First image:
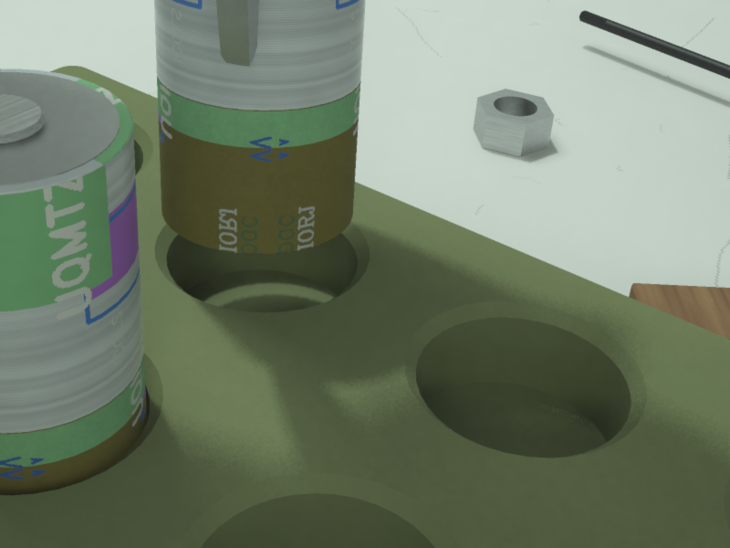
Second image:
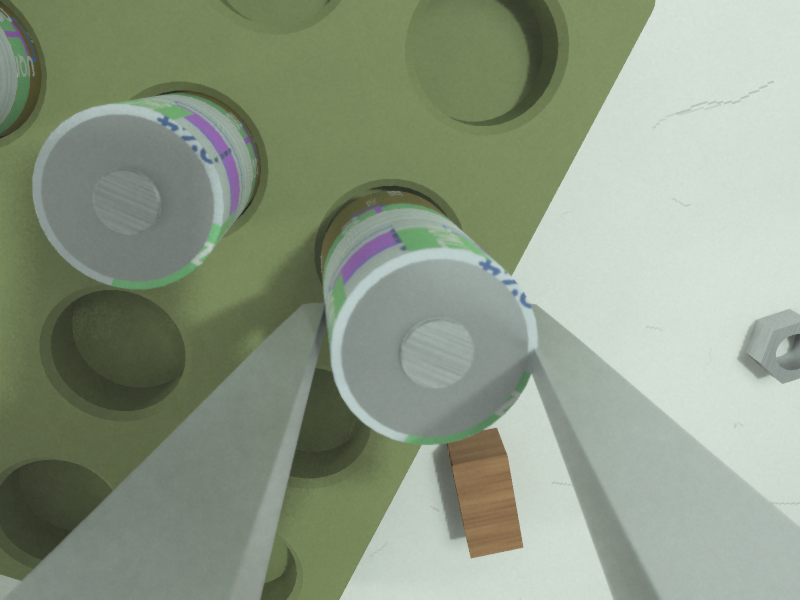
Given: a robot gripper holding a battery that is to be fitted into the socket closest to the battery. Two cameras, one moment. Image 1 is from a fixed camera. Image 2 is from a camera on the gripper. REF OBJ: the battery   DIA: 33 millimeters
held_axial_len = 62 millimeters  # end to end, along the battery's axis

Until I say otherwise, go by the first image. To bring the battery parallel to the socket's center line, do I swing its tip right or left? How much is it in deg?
1° left
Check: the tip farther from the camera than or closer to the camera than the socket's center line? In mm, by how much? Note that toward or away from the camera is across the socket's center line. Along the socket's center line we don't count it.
0.2 mm closer
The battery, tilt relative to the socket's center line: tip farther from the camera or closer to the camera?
closer
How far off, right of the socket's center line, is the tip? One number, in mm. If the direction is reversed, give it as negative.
-1.1
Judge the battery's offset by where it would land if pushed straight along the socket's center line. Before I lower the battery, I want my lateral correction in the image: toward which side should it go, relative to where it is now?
The right.
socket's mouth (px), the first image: (263, 248)
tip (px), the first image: (258, 209)
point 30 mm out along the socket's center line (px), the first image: (267, 94)
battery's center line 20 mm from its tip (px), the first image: (259, 101)
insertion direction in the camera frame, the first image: [-0.07, 0.82, 0.57]
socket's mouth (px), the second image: (390, 254)
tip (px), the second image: (390, 259)
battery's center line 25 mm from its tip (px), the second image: (404, 288)
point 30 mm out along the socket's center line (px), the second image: (396, 291)
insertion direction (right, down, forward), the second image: [-0.06, -0.32, 0.95]
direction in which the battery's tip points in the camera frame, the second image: [-0.13, -0.29, 0.95]
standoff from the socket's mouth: 8.1 mm
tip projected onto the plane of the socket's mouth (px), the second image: (388, 251)
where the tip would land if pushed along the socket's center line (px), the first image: (257, 248)
